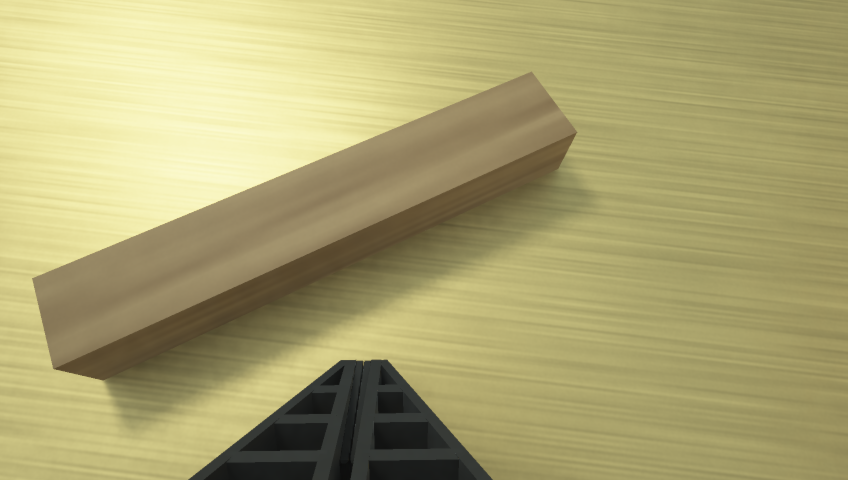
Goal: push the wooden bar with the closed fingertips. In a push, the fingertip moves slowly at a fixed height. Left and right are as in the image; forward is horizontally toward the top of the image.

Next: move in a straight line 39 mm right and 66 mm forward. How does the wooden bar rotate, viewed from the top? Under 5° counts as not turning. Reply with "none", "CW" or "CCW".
CCW
